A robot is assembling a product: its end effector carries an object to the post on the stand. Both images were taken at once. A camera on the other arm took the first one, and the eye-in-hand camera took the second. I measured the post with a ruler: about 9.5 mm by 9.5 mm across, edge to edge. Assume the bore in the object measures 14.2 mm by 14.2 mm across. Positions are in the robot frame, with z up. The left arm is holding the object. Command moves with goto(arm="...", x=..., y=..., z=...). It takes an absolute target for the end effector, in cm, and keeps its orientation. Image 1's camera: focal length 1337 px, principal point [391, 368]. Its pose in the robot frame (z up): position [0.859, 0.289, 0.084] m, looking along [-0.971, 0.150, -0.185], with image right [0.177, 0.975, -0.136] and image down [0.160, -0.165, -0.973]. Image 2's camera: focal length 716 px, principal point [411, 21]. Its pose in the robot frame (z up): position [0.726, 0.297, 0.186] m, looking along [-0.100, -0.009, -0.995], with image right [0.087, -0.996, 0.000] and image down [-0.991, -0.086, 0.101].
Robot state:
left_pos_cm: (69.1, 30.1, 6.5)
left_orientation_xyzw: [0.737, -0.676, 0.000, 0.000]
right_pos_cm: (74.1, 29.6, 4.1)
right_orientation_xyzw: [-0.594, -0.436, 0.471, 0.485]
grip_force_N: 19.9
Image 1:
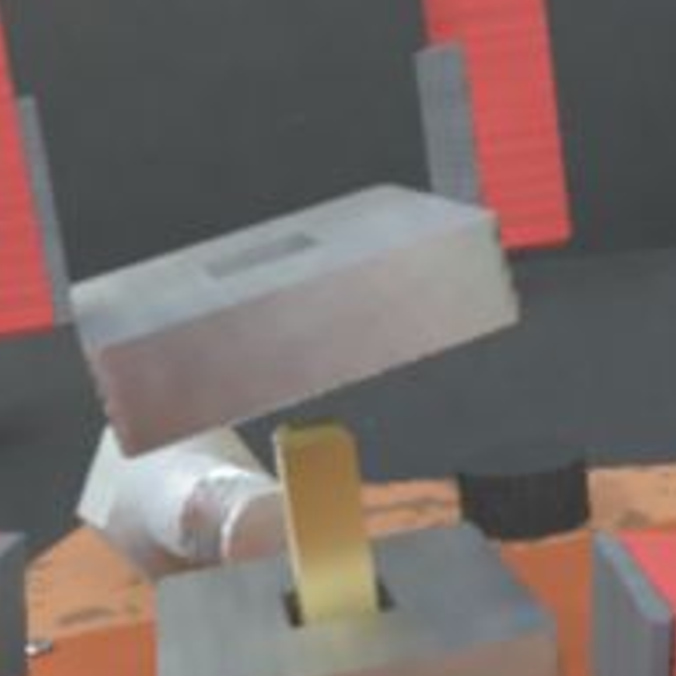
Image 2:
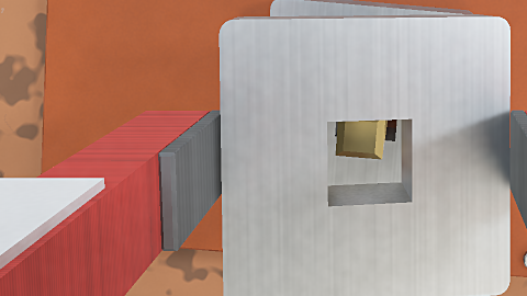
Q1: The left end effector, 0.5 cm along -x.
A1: goto(arm="left", x=68.6, y=30.1, z=6.5)
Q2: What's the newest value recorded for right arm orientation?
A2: [-0.594, -0.436, 0.471, 0.485]
